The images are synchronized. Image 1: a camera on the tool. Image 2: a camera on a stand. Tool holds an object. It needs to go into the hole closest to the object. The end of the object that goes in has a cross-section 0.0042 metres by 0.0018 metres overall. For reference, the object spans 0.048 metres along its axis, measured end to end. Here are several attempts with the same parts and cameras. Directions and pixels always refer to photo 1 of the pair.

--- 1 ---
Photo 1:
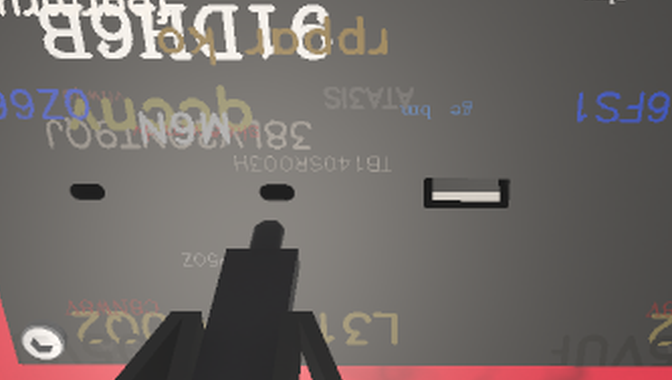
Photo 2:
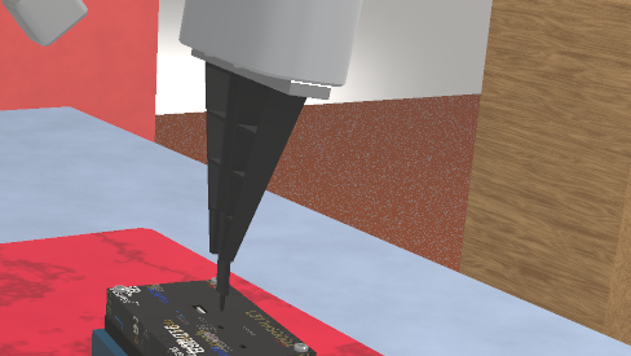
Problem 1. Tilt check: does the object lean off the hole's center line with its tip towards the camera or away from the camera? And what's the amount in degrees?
0°
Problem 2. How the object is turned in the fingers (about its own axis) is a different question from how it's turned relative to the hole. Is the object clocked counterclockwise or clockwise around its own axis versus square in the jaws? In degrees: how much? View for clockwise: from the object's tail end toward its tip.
0°
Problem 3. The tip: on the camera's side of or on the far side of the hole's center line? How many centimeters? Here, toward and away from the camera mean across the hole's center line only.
0.01 cm to the far side
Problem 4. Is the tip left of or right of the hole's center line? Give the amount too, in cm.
0.00 cm
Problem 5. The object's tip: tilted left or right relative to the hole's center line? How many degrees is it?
0°
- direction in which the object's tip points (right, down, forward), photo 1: [-0.01, -0.62, 0.79]
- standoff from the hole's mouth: 0.86 cm

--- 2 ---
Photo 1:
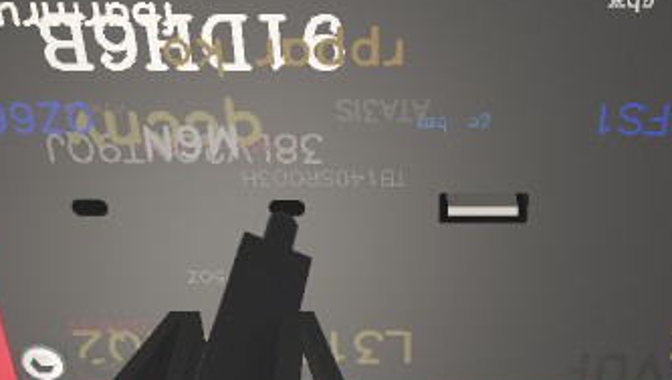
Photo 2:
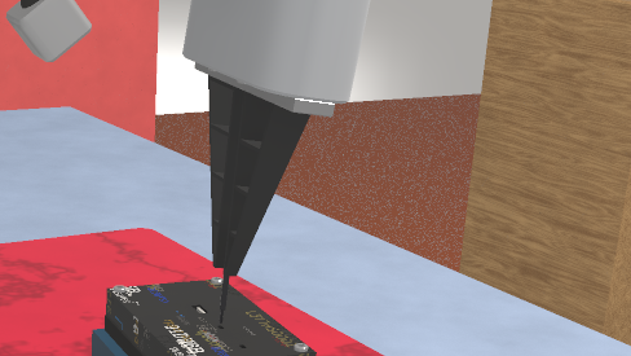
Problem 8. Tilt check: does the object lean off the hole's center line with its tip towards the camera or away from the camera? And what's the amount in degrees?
3° towards
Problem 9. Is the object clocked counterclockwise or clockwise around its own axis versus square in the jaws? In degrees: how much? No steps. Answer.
24° clockwise
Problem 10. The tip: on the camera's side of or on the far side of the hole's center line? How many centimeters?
0.00 cm
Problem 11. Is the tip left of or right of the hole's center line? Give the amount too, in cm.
0.00 cm
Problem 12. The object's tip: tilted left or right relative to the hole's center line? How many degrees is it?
3° right
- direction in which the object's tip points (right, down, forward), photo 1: [0.05, -0.65, 0.76]
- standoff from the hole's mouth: 0.21 cm
